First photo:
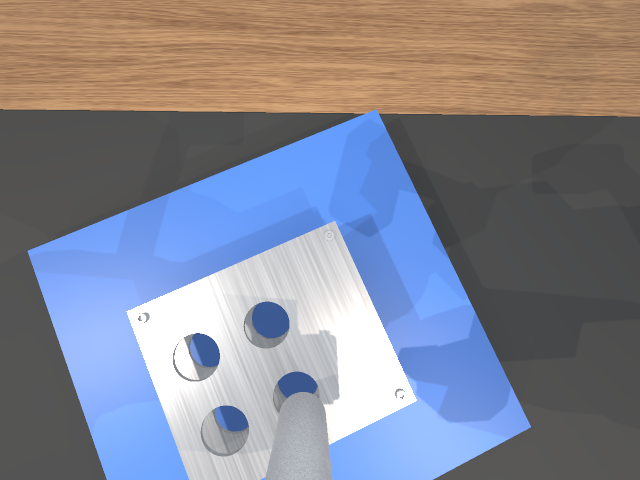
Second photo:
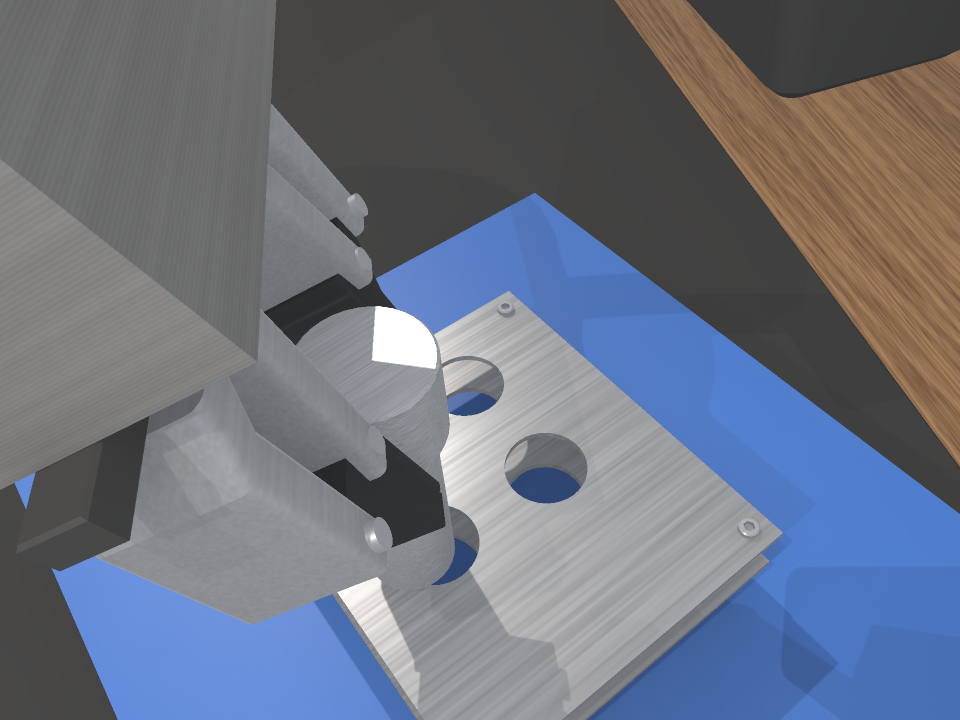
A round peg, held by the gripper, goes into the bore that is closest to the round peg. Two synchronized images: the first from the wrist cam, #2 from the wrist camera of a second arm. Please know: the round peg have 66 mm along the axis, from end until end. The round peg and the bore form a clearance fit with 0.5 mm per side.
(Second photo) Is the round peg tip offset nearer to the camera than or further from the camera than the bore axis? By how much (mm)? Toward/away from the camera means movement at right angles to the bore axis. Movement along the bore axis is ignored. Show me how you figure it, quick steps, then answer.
The second photo: leading end at [411, 549], bore at [435, 543]
The first photo: leading end at [302, 416], bore at [296, 396]
Let g be the gap along the axis, d the offset away from the second photo's camera, and s the offset to the right in the second photo
s ≈ -5.6 mm
In the second photo it looks -0.1 mm out along the axis: 0.47 g + 0.88 d + 0.03 s = -0.1
In the first photo it looks 3.5 mm across the axis (right is positive): -0.99 d - 0.13 s = 3.5
Solving: g = 5.4 mm, d = -2.8 mm
=> nearer, 2.8 mm
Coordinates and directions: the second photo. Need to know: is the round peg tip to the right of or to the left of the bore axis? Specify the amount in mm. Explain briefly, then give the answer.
Leading end at [411, 549], bore at [435, 543]
Gap along the axis ≈ 5.4 mm
Pushed straight in, it lands at [414, 560]
Its miss has a component of 24.3 px to the left
Scale that way ≈ 4.35 px/mm
Offset = 24.3 / 4.35 = 5.6 mm
=> left, 5.6 mm
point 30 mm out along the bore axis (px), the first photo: [291, 443]
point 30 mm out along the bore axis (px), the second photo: [421, 475]
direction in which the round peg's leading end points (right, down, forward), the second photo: [0.06, 0.64, 0.77]
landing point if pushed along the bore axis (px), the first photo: [302, 409]
